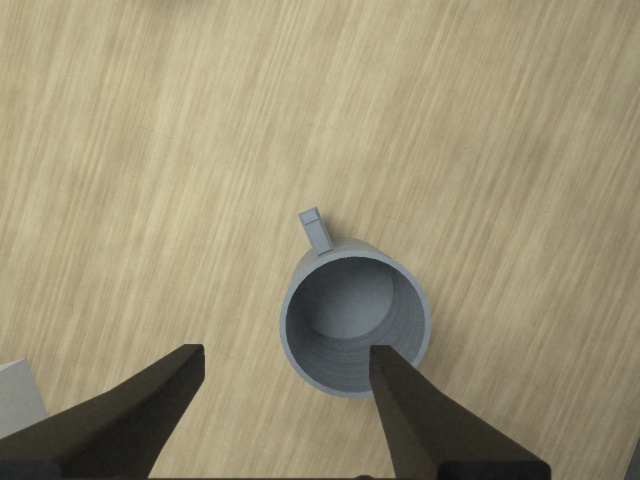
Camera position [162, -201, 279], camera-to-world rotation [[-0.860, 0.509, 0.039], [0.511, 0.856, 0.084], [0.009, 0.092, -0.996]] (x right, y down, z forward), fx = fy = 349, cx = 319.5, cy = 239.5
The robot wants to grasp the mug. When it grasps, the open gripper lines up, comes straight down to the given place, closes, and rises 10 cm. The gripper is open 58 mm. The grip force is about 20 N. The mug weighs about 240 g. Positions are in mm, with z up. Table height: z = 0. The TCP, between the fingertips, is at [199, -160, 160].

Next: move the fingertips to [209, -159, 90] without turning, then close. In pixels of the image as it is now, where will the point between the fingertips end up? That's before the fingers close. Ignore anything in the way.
[282, 318]

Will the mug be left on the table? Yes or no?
Yes

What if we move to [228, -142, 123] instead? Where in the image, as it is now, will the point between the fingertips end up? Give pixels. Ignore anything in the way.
[259, 391]
